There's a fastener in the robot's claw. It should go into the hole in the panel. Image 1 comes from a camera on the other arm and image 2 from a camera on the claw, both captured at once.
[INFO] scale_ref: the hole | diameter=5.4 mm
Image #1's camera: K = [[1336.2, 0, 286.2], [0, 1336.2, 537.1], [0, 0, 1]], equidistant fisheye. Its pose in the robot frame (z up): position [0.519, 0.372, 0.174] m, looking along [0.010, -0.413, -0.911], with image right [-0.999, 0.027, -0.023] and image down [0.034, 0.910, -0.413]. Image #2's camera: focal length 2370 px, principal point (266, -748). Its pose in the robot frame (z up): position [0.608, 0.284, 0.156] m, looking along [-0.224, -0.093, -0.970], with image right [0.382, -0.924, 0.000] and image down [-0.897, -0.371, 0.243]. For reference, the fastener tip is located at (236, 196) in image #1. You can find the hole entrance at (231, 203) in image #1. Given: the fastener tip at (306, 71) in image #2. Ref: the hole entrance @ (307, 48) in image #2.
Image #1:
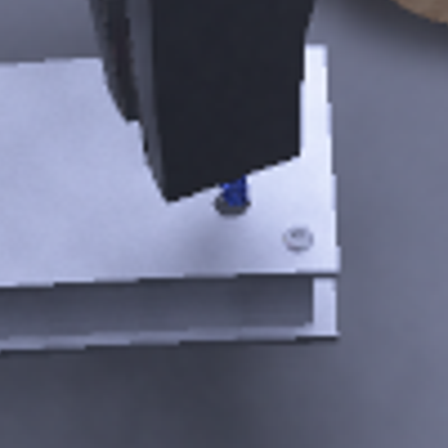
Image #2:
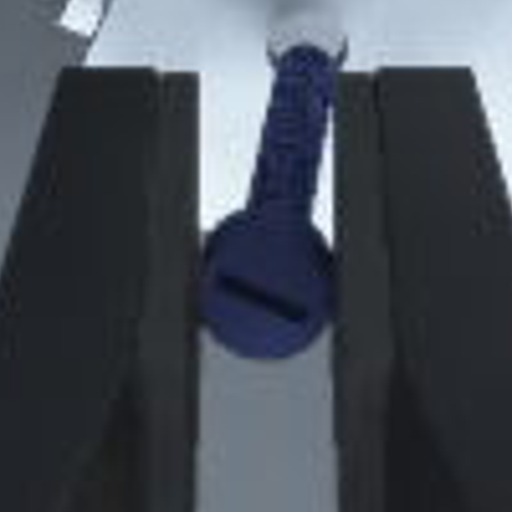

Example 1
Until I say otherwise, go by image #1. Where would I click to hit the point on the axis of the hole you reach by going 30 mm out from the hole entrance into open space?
(219, 61)
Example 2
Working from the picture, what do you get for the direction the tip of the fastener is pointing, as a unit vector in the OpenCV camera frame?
[0.11, 0.27, 0.96]
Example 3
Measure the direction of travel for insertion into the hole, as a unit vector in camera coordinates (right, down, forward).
[0.02, 0.41, 0.91]
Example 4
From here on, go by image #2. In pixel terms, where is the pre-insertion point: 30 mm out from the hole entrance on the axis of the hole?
(316, 370)
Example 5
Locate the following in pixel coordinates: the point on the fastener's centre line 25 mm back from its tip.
(266, 277)
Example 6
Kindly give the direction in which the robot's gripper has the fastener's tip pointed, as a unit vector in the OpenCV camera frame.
[0.10, -0.11, 0.99]
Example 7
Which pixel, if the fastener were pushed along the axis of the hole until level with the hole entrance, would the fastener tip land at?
(306, 59)
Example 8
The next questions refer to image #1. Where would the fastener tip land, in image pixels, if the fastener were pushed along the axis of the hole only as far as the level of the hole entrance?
(237, 201)
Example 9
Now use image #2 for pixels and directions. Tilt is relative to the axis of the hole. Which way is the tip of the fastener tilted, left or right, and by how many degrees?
Right, 6 degrees
